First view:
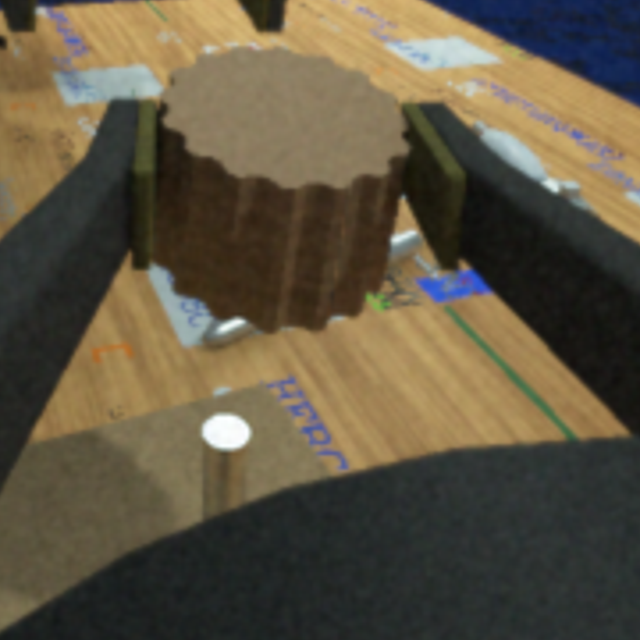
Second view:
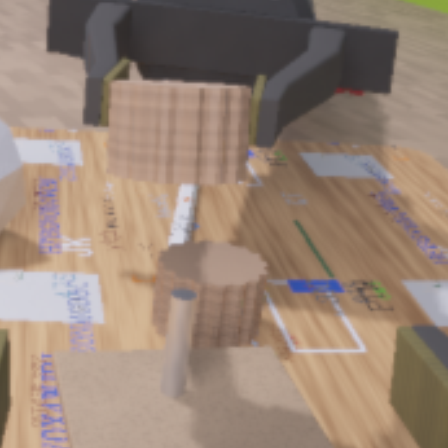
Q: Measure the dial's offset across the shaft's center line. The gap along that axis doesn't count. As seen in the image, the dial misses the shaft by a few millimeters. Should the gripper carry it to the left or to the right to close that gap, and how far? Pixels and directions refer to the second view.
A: To the right, 5 mm

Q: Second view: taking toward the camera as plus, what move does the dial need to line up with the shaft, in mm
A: +1 mm

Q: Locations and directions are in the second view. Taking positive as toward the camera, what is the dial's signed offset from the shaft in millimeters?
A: -1 mm

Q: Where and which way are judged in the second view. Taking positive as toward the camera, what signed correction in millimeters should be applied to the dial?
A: +1 mm

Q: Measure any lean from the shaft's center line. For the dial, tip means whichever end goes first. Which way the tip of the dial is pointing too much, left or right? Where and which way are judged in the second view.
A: It points too much to the right.

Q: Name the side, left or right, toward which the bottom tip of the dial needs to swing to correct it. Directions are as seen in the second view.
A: left

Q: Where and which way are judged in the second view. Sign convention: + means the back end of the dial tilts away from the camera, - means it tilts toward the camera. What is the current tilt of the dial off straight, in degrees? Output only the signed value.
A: +11.5

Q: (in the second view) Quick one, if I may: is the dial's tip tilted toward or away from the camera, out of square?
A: Toward

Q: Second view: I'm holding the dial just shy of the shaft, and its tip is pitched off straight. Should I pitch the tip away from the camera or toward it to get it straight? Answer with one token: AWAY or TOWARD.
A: AWAY
